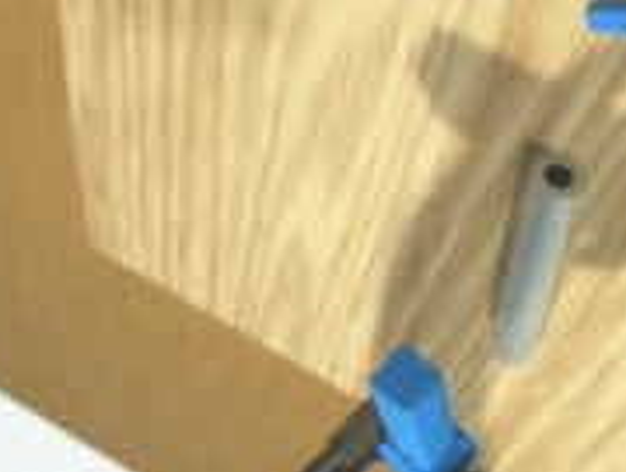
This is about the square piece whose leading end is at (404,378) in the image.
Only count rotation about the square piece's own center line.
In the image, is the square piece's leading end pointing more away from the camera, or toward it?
toward
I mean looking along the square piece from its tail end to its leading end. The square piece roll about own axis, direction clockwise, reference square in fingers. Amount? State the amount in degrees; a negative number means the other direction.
14
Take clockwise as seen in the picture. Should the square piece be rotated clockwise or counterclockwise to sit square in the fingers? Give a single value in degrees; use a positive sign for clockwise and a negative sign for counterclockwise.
14
